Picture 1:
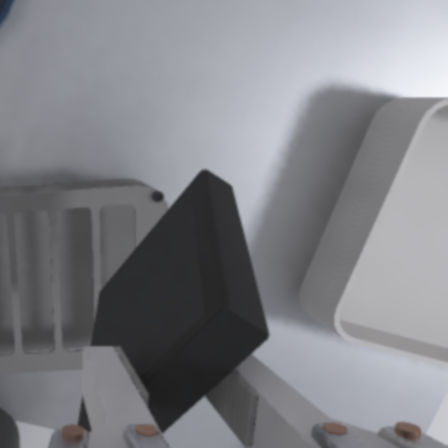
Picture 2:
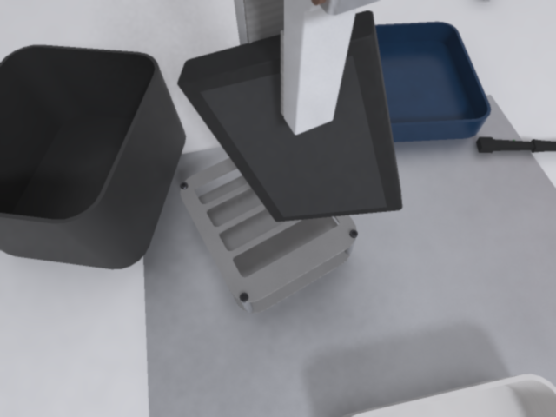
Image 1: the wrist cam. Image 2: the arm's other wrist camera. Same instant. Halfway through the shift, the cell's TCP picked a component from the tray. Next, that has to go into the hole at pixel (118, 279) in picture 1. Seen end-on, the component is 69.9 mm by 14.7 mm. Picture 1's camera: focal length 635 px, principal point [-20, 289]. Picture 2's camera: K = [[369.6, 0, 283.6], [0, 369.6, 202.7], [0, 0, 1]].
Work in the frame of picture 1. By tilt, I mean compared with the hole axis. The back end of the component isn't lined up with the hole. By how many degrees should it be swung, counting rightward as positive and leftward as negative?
+12.0°
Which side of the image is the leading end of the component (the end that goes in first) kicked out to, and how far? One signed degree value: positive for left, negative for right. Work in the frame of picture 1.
-12.0°
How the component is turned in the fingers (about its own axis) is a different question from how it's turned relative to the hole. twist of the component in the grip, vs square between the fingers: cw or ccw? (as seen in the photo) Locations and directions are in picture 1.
cw
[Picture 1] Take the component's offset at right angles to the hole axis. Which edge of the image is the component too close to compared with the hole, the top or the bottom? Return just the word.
top
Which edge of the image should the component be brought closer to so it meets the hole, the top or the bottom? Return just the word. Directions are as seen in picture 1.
bottom
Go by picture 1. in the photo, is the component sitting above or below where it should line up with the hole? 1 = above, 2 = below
1
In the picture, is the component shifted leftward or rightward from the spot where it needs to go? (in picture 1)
It's shifted rightward.
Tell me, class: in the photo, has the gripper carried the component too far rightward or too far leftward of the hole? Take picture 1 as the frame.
It has carried it too far rightward.
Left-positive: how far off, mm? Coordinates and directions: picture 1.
-9 mm
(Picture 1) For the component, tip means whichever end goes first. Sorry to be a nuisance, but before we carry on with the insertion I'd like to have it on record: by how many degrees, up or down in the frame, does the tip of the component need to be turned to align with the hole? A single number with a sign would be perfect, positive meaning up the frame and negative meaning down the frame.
-14.0°
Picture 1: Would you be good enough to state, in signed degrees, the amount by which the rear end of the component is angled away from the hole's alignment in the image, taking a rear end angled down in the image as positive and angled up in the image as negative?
+14.0°
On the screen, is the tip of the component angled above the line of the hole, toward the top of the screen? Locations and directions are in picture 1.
Yes
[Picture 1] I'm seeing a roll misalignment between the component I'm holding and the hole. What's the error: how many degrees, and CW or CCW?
35.4° CW
